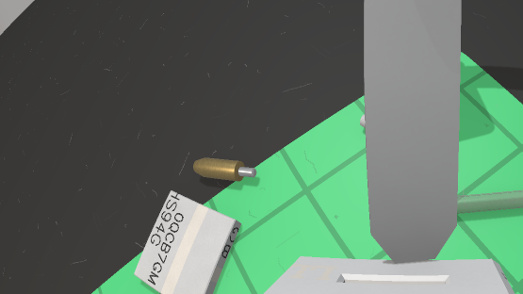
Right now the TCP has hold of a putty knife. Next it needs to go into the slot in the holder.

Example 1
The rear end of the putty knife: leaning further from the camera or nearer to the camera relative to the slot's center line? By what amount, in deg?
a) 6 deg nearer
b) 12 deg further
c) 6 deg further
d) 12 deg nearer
d
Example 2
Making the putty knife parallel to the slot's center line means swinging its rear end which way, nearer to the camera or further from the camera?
further
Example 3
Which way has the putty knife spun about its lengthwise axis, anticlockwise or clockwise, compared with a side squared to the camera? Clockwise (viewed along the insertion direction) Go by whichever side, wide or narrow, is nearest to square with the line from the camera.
anticlockwise
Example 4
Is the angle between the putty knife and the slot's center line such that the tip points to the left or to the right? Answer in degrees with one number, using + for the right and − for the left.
1
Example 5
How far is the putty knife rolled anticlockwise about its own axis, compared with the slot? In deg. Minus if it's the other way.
14
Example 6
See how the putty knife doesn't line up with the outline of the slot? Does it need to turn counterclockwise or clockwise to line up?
clockwise
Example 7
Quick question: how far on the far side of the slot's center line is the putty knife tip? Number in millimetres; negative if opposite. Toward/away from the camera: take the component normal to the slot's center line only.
10.0
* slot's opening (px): [393, 279]
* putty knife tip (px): [415, 260]
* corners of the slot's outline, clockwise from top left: [344, 275], [444, 276], [445, 282], [341, 280]
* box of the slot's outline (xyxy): [341, 275, 445, 282]
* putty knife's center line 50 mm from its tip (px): [413, 27]
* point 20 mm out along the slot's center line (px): [391, 181]
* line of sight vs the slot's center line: 68 deg
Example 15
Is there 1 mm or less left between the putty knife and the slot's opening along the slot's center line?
yes
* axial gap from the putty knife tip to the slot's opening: 0.4 mm
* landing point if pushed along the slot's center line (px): [415, 262]
